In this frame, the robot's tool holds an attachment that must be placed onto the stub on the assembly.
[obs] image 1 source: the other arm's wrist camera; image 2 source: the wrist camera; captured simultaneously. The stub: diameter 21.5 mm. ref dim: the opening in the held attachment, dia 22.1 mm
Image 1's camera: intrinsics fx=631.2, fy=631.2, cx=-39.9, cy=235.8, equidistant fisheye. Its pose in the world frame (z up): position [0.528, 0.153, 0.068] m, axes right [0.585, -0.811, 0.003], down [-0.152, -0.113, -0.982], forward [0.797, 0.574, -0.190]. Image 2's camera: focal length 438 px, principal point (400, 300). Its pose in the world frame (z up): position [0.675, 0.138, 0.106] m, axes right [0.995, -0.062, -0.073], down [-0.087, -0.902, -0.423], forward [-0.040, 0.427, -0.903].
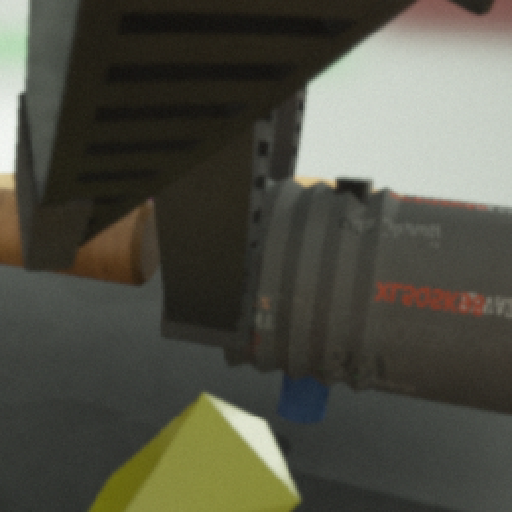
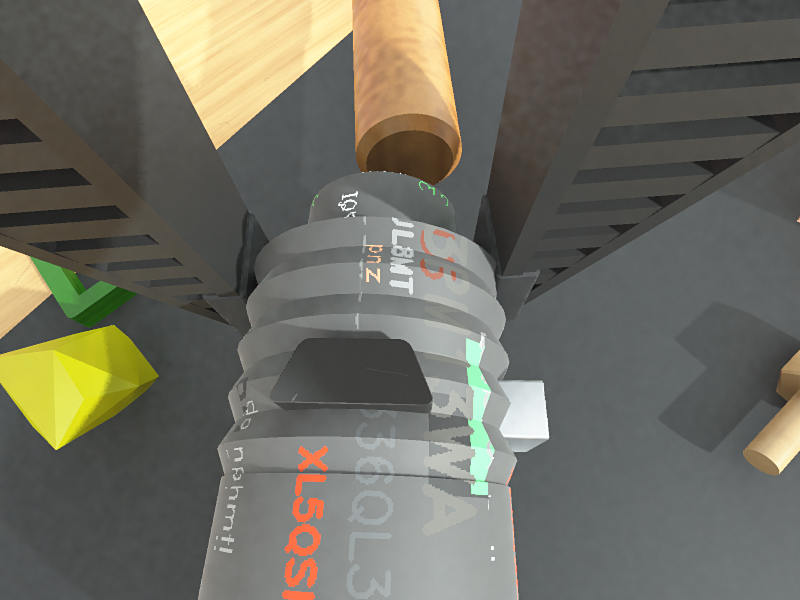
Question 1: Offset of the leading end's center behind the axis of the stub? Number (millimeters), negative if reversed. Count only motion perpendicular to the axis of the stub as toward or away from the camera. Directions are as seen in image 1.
-5.5

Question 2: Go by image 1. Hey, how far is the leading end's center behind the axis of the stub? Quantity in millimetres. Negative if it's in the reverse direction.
-5.5

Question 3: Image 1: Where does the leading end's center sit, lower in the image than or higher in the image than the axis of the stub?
lower

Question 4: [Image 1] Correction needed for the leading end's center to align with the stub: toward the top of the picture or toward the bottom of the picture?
up

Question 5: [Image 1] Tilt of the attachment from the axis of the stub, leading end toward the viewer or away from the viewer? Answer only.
away

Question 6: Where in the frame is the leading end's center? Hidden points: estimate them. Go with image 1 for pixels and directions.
(190, 263)

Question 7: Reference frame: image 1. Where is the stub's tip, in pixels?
(152, 244)

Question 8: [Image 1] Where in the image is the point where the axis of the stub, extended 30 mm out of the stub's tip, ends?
(271, 259)

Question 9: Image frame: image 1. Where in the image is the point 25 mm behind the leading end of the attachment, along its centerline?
(293, 278)

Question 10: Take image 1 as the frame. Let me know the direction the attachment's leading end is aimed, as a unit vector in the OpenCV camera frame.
[-0.75, -0.11, 0.65]

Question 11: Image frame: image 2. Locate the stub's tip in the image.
(409, 164)

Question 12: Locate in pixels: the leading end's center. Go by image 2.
(383, 220)

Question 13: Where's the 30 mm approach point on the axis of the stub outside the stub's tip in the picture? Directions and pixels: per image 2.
(422, 298)

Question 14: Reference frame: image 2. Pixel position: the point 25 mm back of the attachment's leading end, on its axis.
(376, 341)

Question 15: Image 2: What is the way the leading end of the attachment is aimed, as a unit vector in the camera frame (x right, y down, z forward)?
[0.03, -0.90, 0.43]

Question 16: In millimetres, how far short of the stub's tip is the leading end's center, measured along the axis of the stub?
11.7 mm

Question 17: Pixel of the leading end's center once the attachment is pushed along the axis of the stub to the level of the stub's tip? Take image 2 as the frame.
(380, 173)

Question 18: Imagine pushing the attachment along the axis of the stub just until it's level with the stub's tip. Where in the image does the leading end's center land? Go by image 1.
(143, 256)

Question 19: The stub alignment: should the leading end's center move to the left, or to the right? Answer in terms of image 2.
right

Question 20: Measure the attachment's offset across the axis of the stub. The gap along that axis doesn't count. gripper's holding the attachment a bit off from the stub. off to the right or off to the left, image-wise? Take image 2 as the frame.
to the left
